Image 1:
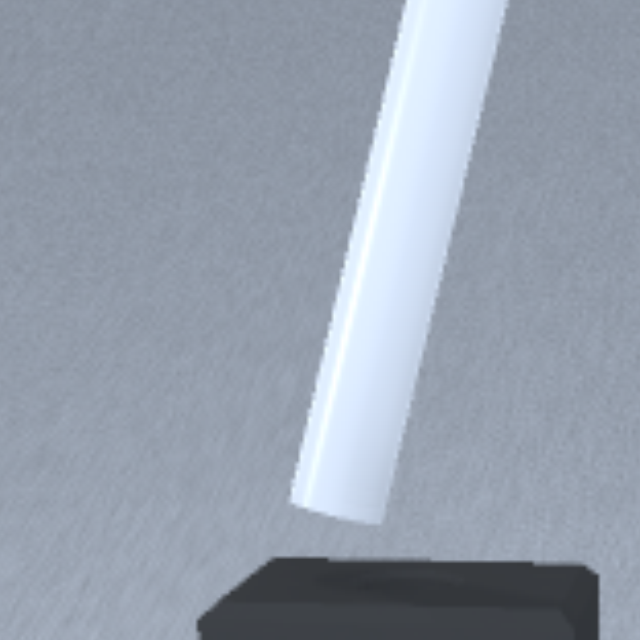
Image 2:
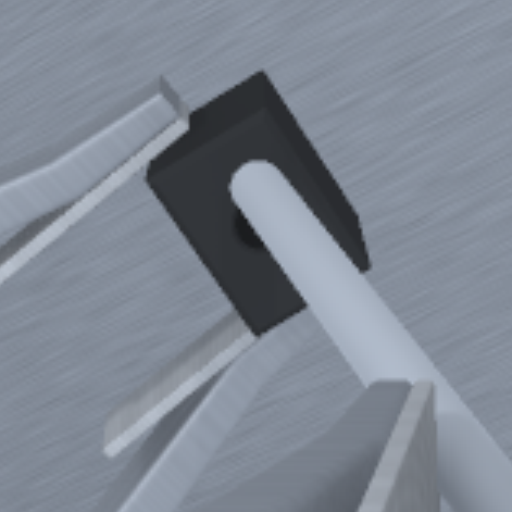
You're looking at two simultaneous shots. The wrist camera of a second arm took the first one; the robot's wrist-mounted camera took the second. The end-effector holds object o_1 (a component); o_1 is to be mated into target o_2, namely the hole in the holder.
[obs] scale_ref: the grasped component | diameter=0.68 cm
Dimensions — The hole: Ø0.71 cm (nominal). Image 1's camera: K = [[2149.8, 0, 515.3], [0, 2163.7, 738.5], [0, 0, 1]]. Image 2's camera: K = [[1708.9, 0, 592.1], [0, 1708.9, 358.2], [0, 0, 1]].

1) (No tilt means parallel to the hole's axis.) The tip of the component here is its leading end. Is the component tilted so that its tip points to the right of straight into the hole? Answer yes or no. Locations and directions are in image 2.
no

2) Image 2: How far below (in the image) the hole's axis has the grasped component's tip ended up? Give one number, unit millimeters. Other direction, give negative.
-6.3

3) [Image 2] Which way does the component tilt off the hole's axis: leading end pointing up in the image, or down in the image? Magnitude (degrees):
up, 8°

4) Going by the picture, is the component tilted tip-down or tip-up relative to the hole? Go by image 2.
tip-up

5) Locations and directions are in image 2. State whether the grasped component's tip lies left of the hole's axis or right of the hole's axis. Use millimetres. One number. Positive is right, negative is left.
-0.3

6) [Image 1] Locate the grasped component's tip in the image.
(335, 512)

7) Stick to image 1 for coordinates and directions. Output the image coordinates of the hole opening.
(406, 580)

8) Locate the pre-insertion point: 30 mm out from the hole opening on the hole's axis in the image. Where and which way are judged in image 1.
(398, 139)

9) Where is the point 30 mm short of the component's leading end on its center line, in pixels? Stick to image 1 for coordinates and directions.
(435, 92)

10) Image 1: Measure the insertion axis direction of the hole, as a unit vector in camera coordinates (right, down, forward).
[0.01, 0.96, 0.27]

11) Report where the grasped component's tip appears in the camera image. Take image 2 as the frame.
(257, 186)

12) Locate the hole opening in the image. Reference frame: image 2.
(262, 225)

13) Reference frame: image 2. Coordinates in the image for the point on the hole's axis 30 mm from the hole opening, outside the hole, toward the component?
(265, 292)

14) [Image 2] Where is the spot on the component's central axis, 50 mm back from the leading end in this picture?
(382, 353)

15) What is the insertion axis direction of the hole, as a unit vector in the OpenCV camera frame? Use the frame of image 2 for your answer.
[-0.19, -0.33, 0.92]

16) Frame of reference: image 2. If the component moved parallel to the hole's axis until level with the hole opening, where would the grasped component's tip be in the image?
(256, 178)

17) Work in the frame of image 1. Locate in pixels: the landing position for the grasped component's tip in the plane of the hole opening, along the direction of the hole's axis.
(336, 571)

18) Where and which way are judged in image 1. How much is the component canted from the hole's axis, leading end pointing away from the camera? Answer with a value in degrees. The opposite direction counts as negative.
-5

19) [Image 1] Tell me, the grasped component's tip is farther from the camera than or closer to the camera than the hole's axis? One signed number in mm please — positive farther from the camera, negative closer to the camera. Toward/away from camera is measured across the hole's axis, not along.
3.9

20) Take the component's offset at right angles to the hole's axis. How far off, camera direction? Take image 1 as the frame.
3.9 mm too far from the camera.

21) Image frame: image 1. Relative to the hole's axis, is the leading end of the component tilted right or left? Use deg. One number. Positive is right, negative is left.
-15

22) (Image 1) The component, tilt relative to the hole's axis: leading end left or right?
left
